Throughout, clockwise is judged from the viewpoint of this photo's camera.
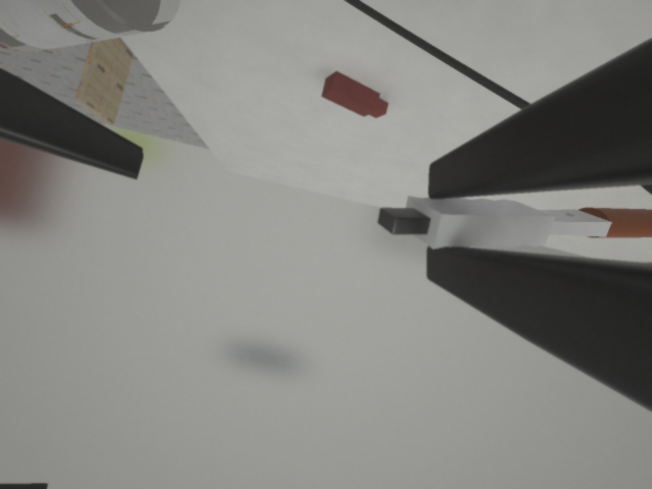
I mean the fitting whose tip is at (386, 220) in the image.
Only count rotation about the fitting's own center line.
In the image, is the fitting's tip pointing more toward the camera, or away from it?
Toward
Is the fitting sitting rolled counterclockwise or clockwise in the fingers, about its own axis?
Clockwise
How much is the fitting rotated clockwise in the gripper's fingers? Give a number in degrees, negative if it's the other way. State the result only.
19
